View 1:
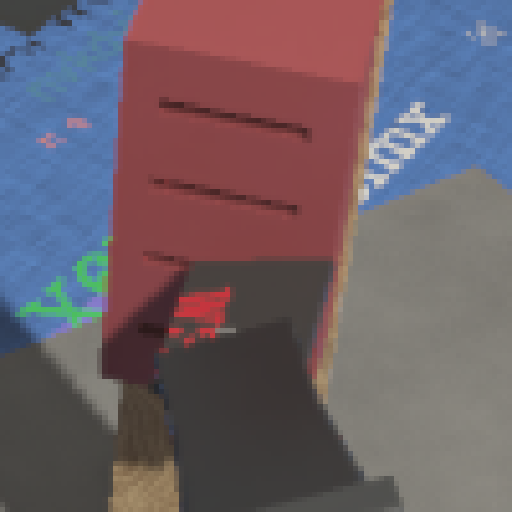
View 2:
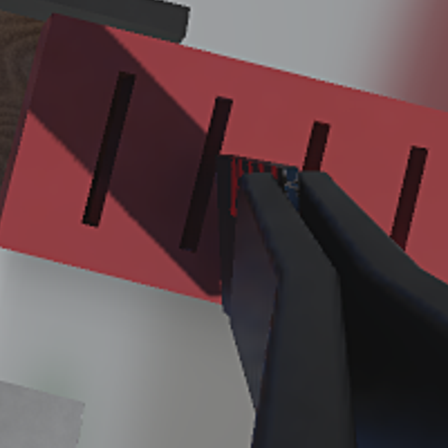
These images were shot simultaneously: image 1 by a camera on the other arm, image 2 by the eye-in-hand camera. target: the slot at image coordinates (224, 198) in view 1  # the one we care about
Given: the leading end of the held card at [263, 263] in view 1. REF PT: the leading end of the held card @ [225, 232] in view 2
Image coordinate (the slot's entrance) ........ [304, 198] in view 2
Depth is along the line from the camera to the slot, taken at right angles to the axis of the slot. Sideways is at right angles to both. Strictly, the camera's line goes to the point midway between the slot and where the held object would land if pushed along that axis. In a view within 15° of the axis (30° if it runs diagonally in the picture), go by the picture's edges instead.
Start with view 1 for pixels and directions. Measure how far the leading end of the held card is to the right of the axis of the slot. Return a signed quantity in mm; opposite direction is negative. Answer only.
9.5

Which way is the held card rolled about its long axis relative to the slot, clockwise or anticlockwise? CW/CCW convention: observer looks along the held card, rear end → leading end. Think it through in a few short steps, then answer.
Across its leading end, its midline runs from [194, 265] to [334, 262]
Matched to the slot, that would run from [193, 249] to [334, 278]
So it's rolled about 16° anticlockwise
So: anticlockwise

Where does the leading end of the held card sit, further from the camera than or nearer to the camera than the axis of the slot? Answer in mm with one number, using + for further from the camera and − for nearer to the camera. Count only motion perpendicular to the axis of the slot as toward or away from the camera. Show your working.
View 1: leading end at [263, 263], slot at [224, 198]
View 2: leading end at [225, 232], slot at [304, 198]
Let g be the gap along the axis, d the offset away from view 1's camera, and s the offset to the right in view 1
s ≈ 9.5 mm
In view 1 it looks 8.2 mm out along the axis: 0.62 g + 0.79 d - 0.02 s = 8.2
In view 2 it looks -9.6 mm out along the axis: 0.34 g - 0.94 d - 0.1 s = -9.6
Solving: g = 1.2 mm, d = 9.6 mm
So: 9.6
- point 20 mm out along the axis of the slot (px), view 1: [198, 273]
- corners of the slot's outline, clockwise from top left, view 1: [151, 177], [299, 206], [297, 219], [150, 190]
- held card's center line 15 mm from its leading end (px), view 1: [246, 320]
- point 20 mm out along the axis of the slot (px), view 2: [355, 214]
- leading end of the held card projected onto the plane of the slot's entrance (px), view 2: [223, 231]
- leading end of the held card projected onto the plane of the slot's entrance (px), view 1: [265, 259]
